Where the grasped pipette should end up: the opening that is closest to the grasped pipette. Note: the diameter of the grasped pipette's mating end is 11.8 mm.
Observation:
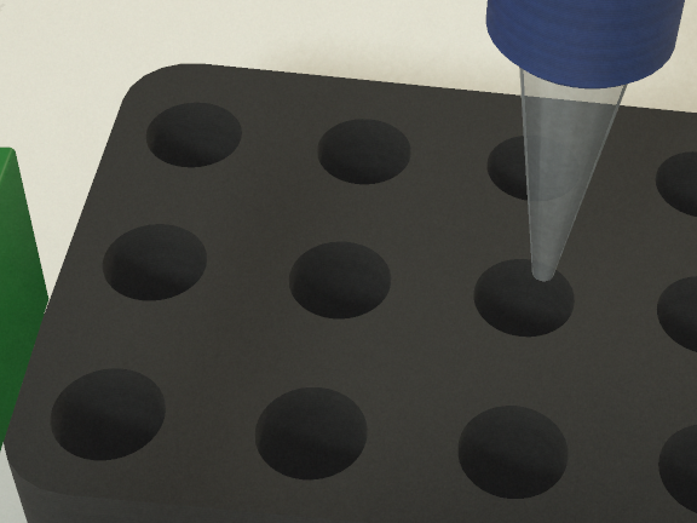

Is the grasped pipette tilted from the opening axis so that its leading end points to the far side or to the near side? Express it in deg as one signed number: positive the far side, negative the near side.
-2.2
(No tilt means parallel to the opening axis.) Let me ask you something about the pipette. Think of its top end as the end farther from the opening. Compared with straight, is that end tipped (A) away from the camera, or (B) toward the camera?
A
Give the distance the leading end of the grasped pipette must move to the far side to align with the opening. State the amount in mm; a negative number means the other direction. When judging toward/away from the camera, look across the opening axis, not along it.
-1
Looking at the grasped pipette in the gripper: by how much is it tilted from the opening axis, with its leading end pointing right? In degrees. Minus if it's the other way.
-0.5
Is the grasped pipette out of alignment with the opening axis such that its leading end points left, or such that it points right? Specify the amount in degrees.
left, 0.5°
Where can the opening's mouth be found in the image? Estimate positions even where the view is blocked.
(513, 451)
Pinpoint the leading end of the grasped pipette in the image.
(542, 273)
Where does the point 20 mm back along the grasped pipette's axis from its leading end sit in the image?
(564, 136)
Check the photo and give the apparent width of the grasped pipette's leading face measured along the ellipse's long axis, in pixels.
21 px
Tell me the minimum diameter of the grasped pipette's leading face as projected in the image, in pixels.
16 px
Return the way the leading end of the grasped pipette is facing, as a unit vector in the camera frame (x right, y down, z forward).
[-0.10, 0.71, 0.70]
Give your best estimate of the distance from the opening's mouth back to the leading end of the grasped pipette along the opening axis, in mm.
32 mm
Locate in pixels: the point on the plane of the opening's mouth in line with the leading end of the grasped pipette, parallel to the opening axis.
(518, 441)
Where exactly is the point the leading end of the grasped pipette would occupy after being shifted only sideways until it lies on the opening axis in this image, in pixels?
(536, 282)
